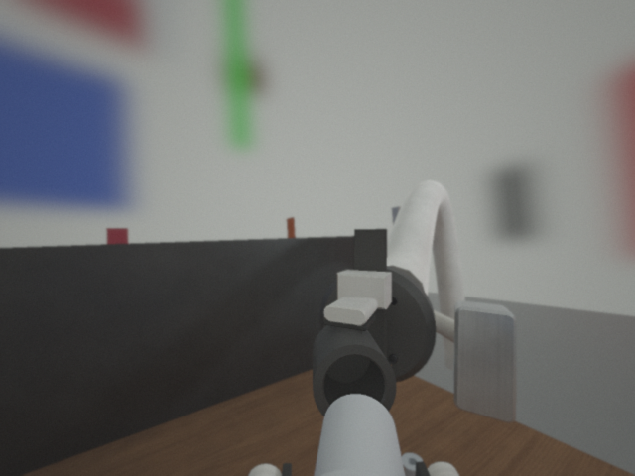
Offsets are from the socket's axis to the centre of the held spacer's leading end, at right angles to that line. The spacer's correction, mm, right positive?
2.4 mm
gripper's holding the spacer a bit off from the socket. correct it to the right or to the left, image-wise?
to the right
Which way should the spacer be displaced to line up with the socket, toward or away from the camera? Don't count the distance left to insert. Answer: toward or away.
toward
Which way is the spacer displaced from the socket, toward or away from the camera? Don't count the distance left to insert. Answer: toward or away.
away
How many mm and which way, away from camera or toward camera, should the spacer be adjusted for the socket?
2.1 mm toward the camera.
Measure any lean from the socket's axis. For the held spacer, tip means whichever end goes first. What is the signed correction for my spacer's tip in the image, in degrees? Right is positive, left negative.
-10°
